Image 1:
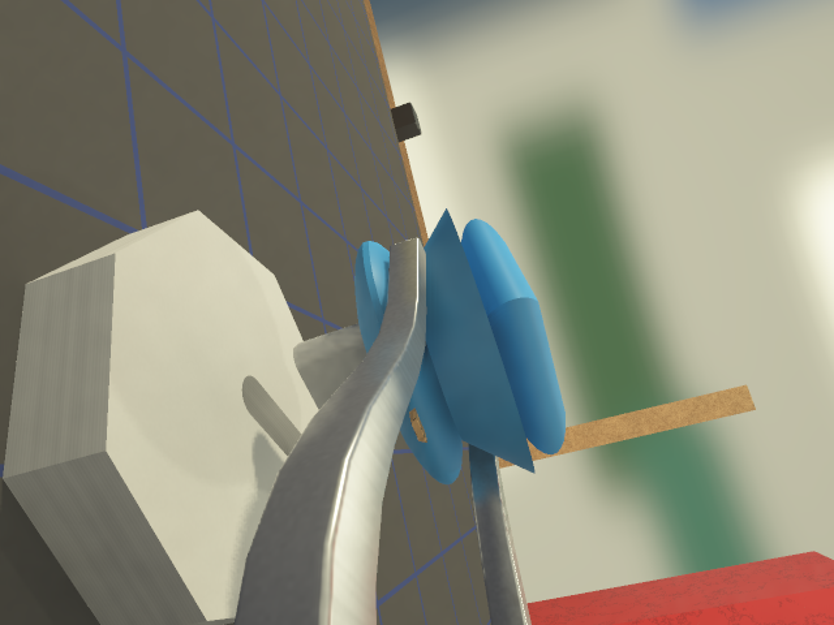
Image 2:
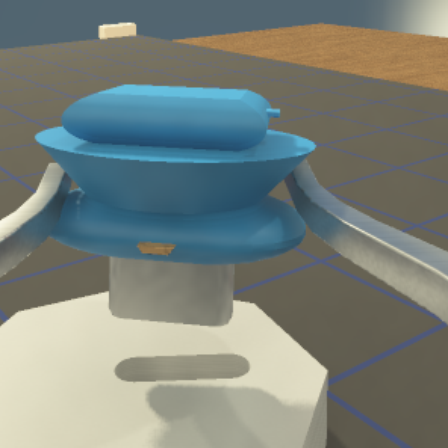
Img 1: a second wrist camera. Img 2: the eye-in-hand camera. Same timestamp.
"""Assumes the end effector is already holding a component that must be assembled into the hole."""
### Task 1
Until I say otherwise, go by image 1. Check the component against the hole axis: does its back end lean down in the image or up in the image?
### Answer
Up
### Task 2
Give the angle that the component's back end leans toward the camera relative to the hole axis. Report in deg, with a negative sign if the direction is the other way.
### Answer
-7
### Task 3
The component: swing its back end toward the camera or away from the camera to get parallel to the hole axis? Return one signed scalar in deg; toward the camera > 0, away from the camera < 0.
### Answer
7
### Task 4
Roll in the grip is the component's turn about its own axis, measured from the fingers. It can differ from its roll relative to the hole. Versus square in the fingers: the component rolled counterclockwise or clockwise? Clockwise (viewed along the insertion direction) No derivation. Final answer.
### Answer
Clockwise
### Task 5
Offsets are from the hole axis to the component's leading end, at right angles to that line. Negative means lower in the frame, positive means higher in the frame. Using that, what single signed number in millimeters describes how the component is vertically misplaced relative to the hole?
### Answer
+4 mm
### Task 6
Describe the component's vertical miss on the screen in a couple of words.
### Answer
Too far up
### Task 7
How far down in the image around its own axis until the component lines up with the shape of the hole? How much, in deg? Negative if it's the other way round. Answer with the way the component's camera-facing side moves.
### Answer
10
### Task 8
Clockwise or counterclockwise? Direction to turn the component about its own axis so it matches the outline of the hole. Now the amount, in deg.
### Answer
Counterclockwise, 10 degrees
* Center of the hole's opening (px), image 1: (277, 424)
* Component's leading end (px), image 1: (316, 395)
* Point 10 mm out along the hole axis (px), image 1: (319, 412)
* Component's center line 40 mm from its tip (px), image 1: (497, 337)
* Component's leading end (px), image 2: (169, 316)
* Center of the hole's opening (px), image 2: (182, 367)
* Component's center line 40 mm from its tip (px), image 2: (176, 129)
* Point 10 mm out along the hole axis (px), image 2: (181, 324)
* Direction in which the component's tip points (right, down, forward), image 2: [-0.03, 1.00, 0.07]
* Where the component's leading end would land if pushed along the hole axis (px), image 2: (171, 360)
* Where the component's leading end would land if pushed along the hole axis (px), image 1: (273, 407)
